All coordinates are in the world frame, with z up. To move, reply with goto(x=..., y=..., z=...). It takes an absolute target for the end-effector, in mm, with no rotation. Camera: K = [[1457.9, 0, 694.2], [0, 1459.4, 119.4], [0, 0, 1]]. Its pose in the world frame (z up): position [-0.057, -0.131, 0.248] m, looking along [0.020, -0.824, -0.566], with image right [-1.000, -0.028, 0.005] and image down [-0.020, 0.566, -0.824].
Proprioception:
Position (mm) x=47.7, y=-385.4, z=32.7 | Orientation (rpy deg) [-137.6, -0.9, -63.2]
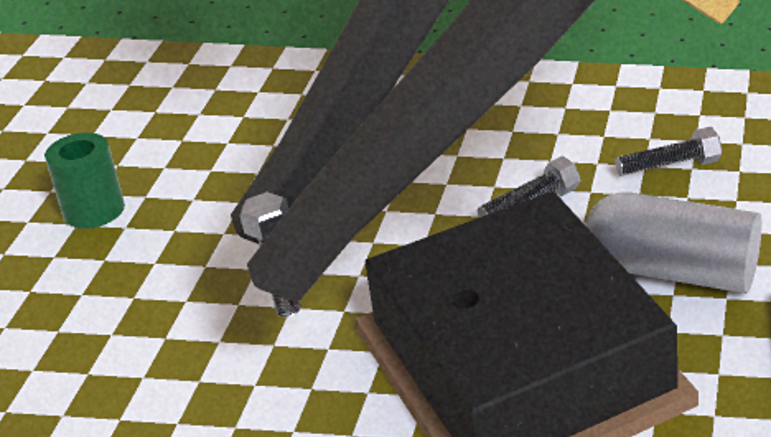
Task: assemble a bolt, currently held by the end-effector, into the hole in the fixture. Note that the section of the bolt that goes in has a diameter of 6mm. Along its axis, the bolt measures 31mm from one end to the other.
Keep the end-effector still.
goto(x=47.7, y=-385.4, z=32.7)
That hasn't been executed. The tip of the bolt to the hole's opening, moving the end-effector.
goto(x=6.6, y=-390.6, z=32.5)
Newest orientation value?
[-137.6, -0.9, -63.2]
